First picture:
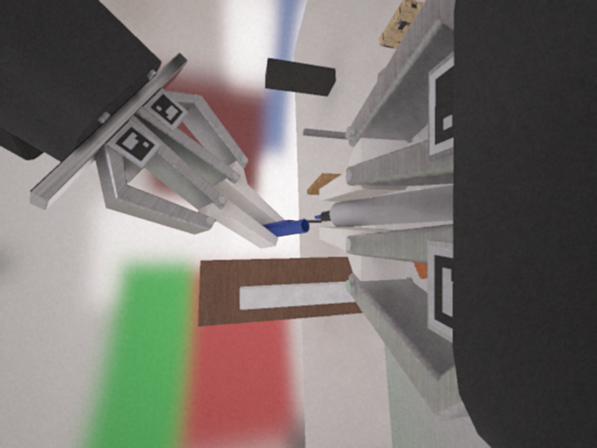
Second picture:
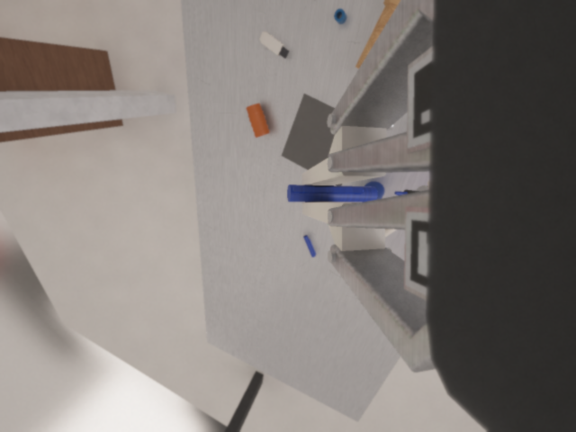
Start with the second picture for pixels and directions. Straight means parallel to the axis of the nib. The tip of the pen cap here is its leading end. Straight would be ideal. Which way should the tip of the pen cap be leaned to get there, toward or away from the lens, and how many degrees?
Toward the lens, 2°
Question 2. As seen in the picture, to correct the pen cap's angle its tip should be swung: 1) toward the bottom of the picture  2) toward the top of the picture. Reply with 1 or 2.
1
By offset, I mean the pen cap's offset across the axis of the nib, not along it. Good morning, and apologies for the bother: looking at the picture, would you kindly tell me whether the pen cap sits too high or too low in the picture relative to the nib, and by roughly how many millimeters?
Too low, by 3.0 mm
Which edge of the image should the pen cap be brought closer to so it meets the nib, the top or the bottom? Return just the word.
top
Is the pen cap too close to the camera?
No.
